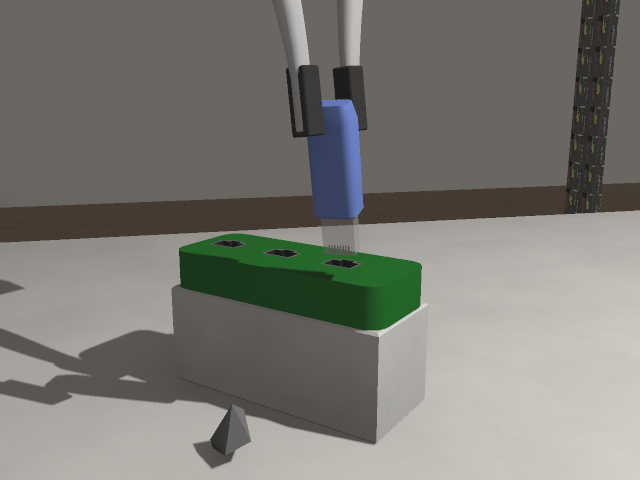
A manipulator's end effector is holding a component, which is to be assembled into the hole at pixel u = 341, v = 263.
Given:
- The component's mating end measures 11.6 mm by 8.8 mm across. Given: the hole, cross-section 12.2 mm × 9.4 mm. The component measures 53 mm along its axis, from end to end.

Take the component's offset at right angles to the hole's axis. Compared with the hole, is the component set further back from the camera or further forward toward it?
Further forward

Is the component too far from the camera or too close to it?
Too close to the camera, by 20.1 mm.

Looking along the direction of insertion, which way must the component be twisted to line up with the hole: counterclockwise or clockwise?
clockwise

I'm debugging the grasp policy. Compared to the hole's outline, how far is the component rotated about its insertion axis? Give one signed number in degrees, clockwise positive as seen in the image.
-15°

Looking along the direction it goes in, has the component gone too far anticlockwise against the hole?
Yes

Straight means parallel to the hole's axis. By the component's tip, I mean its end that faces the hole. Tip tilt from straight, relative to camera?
9° away from the camera.

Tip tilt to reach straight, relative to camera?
9° toward the camera.

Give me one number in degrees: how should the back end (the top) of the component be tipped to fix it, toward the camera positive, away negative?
-9°

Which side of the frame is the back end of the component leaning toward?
Left
